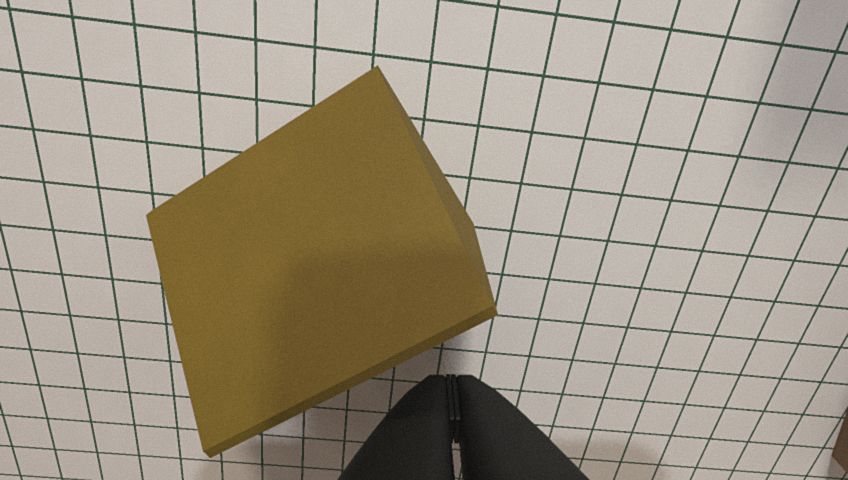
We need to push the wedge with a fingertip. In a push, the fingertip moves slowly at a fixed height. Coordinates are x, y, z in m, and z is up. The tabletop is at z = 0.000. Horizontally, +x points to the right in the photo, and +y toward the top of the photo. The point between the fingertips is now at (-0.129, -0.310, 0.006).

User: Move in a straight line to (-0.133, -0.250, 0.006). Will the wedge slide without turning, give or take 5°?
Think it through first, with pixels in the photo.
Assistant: The push goes from (450, 385) to (438, 144).
In the photo, it goes mostly up.
The center of mass is at (319, 262). Projected to the push's height, it's at (325, 247).
The push's line passes right of the center of mass.
Pushing up, right of the center of mass, turns it counterclockwise.
Answer: No
